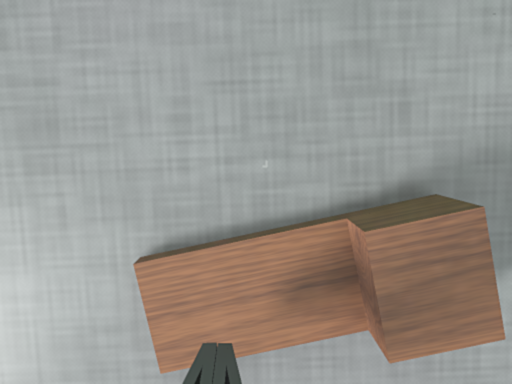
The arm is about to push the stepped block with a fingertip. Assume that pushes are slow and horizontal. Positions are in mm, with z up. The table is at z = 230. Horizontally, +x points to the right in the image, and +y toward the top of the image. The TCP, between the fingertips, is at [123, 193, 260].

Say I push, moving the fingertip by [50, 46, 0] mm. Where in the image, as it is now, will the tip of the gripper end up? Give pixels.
[373, 217]

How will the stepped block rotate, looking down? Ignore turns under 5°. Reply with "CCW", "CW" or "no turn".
CW
